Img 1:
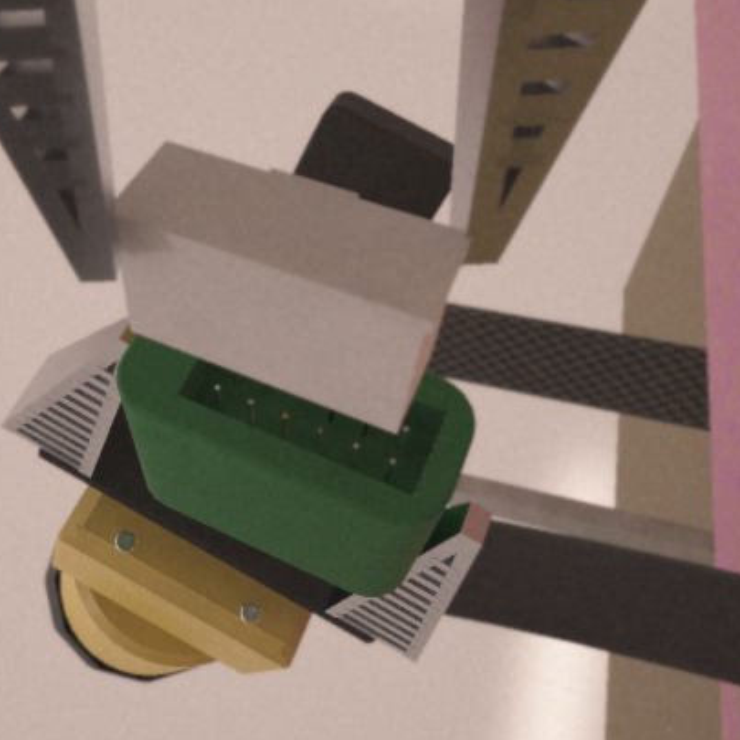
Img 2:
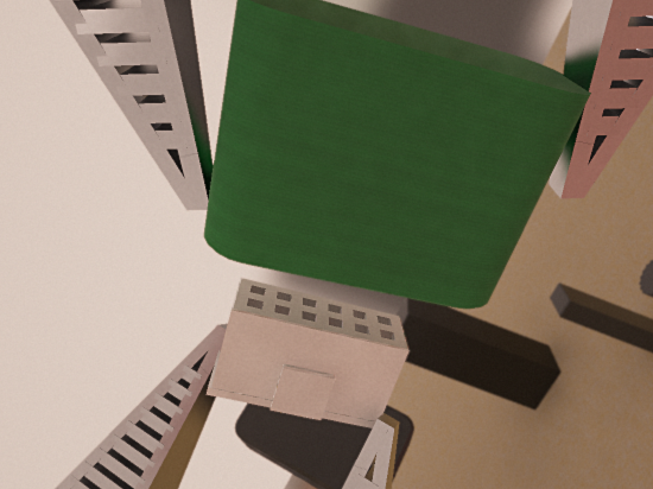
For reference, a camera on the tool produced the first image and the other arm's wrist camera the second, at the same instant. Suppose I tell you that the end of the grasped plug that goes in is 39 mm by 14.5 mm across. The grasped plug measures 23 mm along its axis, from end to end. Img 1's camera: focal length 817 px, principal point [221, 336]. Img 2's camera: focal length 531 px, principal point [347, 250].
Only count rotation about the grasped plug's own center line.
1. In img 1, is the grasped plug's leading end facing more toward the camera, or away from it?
away
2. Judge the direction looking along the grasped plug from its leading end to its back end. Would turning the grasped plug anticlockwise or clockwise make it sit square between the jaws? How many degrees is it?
clockwise, 28 degrees
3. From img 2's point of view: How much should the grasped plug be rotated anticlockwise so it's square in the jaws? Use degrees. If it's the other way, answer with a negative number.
-28
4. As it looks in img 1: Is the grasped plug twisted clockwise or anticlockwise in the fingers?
clockwise
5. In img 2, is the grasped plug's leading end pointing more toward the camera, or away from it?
toward
